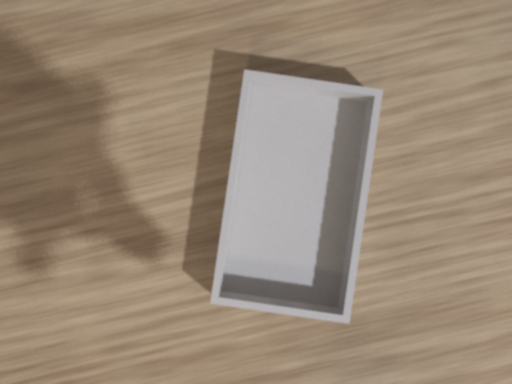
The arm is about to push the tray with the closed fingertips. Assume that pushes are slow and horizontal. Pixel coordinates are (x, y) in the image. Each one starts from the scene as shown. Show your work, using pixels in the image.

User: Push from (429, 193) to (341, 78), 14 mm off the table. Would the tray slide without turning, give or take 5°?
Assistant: Center of mass: (294, 196)
Looking along the push, its line passes 61 mm right of the center of mass.
Pushing on the right turns it counterclockwise.
Answer: No

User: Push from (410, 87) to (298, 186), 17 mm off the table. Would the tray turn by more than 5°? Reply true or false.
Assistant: Center of mass: (294, 196)
Looking along the push, its line passes 4 mm right of the center of mass.
The fingertip meets that side 50° from head-on, so it slides along it, and the force ends up right of the center of mass.
That turns it counterclockwise.
Answer: true

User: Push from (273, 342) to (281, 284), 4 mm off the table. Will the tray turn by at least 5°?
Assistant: Center of mass: (294, 196)
The line of the push goes through the center of mass.
That leaves almost no lever to turn it.
Answer: No.
